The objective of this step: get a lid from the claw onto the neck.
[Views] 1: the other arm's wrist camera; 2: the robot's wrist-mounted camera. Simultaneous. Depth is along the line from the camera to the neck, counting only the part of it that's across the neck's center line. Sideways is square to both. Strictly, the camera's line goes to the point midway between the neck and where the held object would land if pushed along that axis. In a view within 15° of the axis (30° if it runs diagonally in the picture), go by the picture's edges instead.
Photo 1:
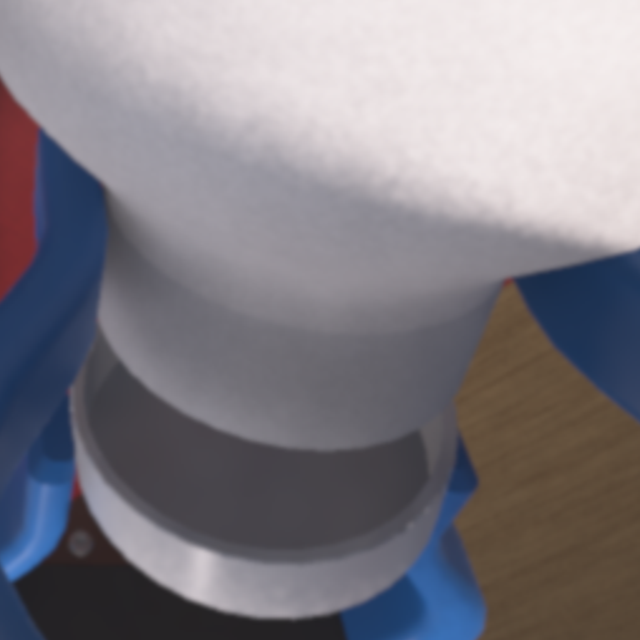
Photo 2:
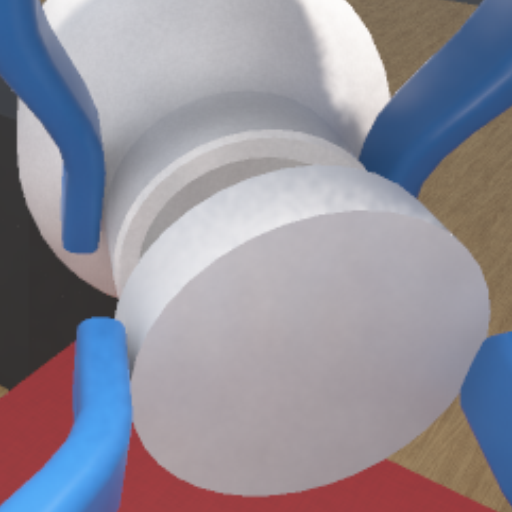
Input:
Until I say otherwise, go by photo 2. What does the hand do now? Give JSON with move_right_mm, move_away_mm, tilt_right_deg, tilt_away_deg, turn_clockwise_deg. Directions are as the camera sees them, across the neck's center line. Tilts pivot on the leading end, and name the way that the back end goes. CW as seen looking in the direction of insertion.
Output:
{"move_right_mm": -0.2, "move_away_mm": -0.6, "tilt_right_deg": -4, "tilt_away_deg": -5, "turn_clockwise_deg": 0}
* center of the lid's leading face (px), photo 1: (255, 390)
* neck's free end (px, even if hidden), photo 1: (273, 307)
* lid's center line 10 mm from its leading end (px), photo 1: (251, 433)
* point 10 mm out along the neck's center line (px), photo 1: (260, 359)
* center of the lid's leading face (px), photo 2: (276, 318)
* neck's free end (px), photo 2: (250, 262)
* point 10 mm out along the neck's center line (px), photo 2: (263, 293)
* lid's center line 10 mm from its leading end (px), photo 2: (300, 358)
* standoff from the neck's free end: 16.8 mm
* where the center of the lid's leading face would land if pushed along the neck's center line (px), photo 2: (252, 264)
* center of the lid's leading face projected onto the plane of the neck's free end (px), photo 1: (276, 305)
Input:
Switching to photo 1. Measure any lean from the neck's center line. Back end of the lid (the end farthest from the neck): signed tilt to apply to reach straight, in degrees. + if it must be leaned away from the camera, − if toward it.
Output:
-4°
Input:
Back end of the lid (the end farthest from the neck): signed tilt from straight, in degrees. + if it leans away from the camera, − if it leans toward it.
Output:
4°
